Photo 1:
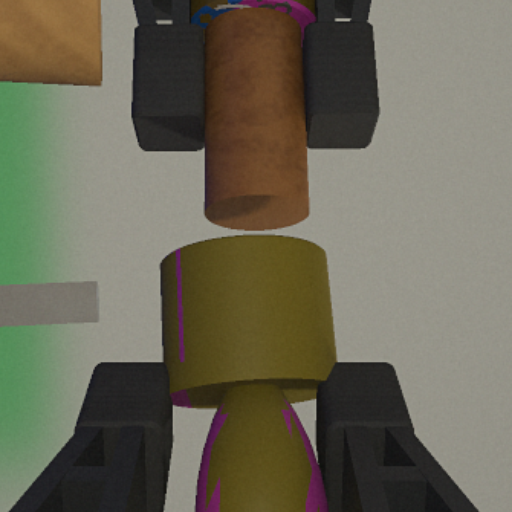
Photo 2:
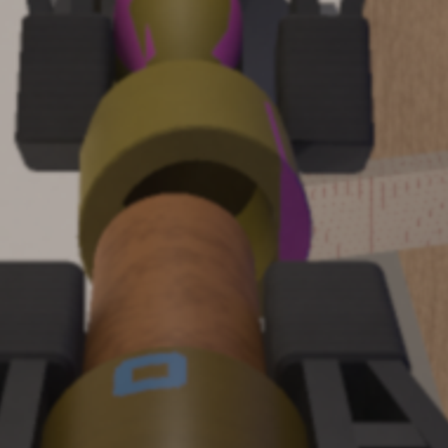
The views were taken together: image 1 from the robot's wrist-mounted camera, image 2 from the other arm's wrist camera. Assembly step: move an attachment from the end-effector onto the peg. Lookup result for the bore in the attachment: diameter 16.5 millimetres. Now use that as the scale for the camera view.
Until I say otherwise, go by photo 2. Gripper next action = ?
Swing the attachment's rear end 3 deg to the right, pivoting on its leading end. Shift the attachment 2.1 mm to the left. Then push it straight on.
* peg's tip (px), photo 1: (257, 213)
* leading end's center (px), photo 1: (243, 260)
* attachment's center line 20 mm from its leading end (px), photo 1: (252, 404)
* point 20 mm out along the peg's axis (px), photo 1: (260, 351)
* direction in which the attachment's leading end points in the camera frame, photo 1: [-0.07, -0.92, 0.39]
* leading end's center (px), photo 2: (195, 235)
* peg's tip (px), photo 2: (174, 267)
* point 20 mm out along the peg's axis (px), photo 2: (174, 177)
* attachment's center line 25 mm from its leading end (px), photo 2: (182, 136)
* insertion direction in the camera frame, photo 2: [0.00, 0.26, -0.97]
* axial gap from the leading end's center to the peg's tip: 7.0 mm
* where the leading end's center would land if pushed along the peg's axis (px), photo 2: (196, 270)
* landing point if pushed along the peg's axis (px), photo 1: (242, 214)
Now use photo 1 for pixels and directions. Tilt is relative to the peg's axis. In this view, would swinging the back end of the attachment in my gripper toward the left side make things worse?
No
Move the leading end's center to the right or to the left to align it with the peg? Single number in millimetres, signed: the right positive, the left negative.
2.1
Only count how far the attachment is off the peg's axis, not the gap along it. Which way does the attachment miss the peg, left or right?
left
